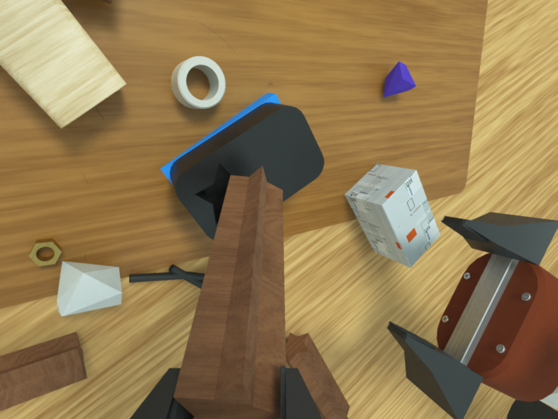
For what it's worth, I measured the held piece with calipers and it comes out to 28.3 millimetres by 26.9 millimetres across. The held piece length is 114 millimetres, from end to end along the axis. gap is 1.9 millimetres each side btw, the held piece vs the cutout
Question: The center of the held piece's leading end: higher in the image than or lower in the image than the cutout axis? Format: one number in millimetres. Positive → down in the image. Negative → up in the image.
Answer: -7.4
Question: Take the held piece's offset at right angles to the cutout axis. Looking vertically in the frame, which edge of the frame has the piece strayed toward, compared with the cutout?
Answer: The top edge
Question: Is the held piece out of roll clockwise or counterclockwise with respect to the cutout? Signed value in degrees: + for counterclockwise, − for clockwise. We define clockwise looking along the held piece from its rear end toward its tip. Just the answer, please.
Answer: -27
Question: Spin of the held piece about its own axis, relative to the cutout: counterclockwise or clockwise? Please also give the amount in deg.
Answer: clockwise, 27°
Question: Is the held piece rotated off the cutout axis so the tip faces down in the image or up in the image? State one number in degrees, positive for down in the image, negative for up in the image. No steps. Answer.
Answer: -12
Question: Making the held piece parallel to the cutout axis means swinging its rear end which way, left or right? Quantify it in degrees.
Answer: right, 21°
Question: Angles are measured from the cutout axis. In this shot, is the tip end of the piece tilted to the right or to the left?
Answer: It's tilted to the right.
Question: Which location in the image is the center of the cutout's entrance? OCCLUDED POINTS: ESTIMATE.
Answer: (228, 195)
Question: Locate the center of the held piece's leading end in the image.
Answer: (254, 189)
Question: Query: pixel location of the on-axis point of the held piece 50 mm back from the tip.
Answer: (247, 250)
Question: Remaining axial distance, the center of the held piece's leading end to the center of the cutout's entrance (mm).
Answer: 18.7 mm
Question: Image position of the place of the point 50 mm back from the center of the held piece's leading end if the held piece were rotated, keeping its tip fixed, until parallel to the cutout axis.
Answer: (292, 225)
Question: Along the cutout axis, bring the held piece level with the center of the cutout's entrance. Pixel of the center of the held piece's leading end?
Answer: (244, 180)
